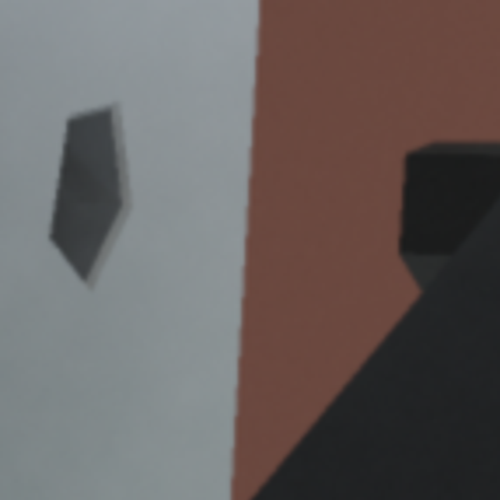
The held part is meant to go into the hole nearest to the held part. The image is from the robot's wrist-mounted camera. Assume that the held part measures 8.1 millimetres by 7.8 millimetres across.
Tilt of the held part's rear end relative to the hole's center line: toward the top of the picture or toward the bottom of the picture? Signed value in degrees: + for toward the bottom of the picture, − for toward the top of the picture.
-4
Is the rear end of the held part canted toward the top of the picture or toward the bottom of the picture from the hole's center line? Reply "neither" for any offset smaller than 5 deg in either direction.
neither
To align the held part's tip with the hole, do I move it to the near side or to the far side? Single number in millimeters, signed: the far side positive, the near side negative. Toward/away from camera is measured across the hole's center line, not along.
-3.6
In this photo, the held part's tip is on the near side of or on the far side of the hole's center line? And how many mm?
3.6 mm to the far side
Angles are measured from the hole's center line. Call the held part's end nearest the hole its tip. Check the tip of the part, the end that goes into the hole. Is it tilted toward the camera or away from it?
Away from it
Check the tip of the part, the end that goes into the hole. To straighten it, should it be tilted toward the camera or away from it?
Toward the camera
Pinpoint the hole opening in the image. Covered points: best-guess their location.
(93, 191)
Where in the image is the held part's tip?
(421, 214)
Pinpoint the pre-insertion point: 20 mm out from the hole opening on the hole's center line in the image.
(486, 225)
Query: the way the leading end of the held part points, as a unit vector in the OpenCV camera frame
[-0.99, -0.02, 0.12]
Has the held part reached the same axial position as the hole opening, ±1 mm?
no
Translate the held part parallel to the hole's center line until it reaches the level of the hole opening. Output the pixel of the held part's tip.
(122, 188)
